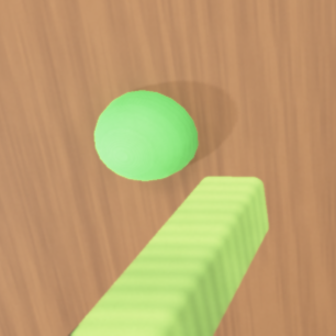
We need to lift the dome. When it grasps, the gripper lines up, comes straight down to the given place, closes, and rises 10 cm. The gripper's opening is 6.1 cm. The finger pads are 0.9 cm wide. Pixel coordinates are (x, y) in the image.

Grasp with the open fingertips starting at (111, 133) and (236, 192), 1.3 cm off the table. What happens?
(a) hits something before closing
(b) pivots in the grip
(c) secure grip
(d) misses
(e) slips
a
